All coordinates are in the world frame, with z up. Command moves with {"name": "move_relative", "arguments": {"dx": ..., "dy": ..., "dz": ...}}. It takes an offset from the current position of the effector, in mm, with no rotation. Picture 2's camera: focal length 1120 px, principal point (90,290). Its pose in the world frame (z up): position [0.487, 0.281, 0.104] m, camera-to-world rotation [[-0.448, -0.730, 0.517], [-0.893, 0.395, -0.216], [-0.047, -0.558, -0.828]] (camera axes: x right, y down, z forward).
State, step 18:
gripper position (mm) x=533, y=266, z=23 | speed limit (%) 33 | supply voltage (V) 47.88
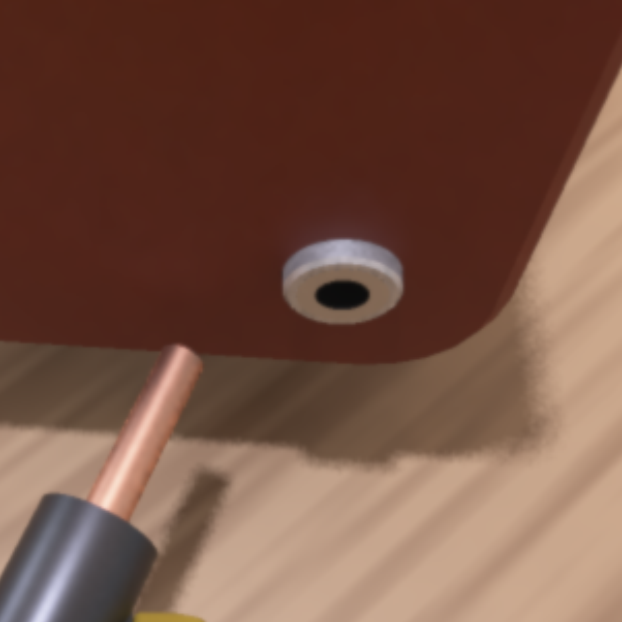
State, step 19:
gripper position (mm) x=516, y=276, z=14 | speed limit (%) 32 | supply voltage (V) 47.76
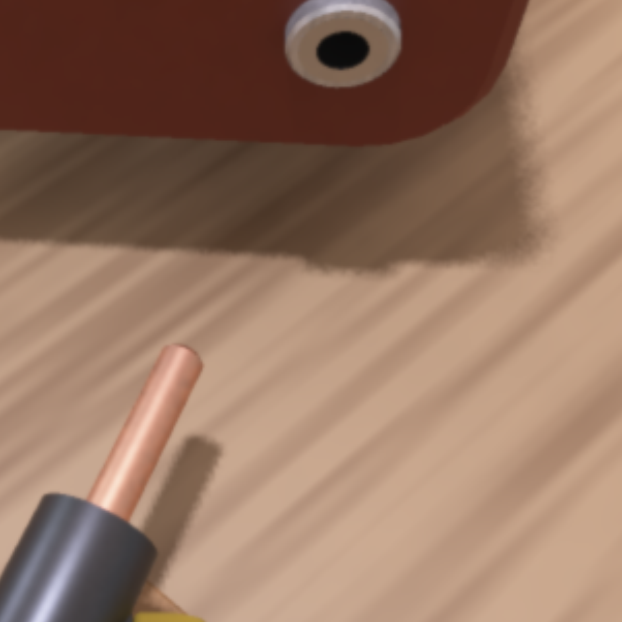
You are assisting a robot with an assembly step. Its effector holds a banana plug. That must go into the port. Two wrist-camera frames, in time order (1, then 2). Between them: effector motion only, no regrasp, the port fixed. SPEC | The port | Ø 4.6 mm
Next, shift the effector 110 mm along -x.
{"name": "move_relative", "arguments": {"dx": -110, "dy": 0, "dz": 0}}
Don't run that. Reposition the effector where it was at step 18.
{"name": "move_relative", "arguments": {"dx": 17, "dy": -10, "dz": 9}}
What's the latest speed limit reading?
32%
